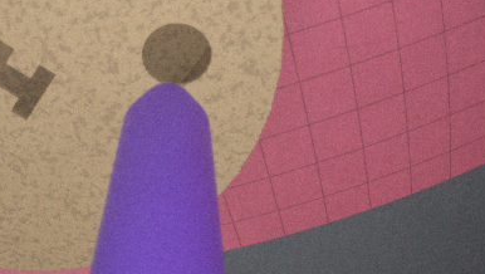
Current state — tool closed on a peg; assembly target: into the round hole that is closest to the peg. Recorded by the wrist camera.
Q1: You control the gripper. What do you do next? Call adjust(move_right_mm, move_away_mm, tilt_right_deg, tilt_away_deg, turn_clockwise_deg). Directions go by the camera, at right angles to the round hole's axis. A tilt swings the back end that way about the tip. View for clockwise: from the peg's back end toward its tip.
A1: adjust(3.0, -3.0, 1, 5, 0)

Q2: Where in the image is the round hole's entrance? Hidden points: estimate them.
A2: (176, 55)

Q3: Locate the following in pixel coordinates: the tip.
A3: (167, 106)

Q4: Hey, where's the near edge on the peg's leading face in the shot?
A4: (167, 82)

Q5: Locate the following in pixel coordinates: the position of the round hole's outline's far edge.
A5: (176, 85)

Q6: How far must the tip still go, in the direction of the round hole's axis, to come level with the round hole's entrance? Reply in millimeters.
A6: 28 mm

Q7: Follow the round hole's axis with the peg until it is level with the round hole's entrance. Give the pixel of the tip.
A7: (167, 63)
